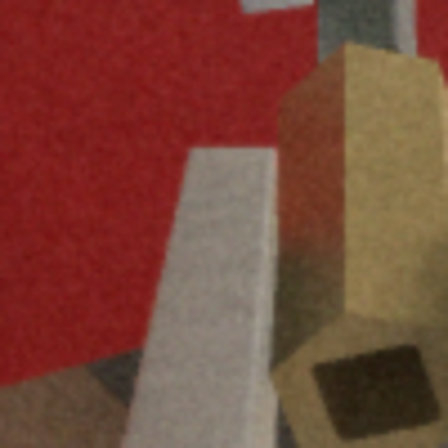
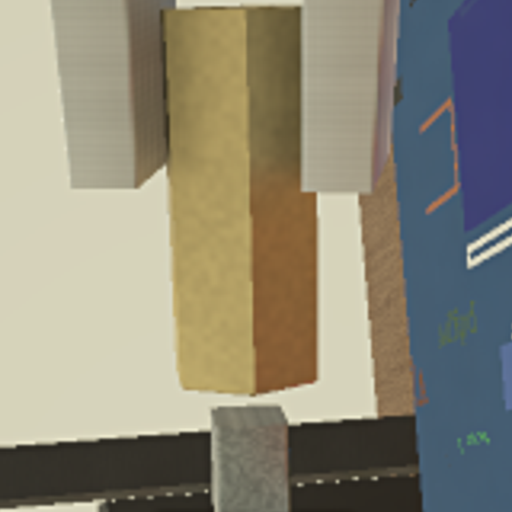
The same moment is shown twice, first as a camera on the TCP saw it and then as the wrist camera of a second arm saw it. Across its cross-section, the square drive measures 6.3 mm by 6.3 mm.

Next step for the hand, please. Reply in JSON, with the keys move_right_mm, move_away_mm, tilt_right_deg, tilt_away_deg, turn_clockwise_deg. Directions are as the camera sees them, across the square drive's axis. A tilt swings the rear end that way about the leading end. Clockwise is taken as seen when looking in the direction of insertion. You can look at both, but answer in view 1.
{"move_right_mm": -0.1, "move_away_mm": 0.1, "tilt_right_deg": 0, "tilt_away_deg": 0, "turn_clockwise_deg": 0}
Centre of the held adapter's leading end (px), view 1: [370, 116]
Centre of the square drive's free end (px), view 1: [368, 90]
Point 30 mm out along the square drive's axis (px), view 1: [374, 357]
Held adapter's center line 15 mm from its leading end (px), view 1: [373, 243]
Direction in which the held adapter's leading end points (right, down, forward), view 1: [-0.01, -0.62, 0.78]
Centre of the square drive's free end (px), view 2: [248, 415]
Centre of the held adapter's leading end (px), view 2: [245, 376]
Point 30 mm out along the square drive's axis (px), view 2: [239, 54]
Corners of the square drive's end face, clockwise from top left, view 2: [209, 407], [279, 403], [289, 423], [215, 427]
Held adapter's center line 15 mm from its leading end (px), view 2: [241, 200]
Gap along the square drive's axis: 4 mm
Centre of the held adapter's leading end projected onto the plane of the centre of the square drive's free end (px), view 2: [246, 415]
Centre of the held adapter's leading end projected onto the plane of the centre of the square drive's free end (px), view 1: [370, 89]
